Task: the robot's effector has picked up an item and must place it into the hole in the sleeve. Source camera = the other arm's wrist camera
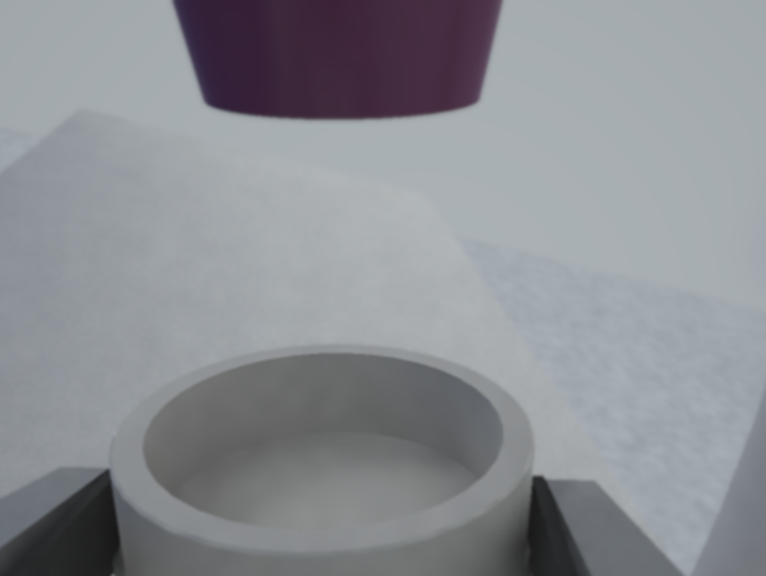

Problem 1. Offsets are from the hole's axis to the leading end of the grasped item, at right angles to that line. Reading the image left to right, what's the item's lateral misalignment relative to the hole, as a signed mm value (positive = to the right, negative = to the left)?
+3.3 mm

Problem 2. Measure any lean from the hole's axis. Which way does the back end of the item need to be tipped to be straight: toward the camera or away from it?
The back end needs to be tipped away from the camera.

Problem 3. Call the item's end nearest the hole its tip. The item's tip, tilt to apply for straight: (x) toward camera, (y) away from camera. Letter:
x

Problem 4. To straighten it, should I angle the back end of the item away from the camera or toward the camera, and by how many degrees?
Away from the camera, 2.8 degrees

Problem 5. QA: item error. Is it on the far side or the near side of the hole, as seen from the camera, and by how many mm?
Far side, 12.2 mm

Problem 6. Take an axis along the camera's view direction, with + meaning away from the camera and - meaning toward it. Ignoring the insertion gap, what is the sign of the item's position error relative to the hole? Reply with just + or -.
+

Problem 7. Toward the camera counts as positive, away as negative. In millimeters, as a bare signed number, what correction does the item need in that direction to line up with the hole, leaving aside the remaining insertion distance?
12.2
